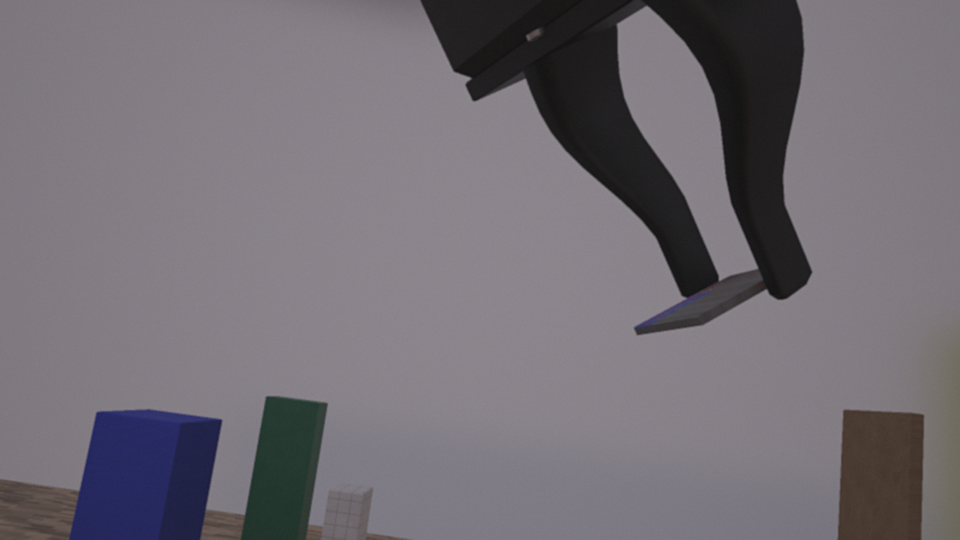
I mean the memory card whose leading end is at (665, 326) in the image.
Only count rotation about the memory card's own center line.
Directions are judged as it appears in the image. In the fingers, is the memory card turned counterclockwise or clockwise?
counterclockwise
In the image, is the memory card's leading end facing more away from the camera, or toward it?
toward
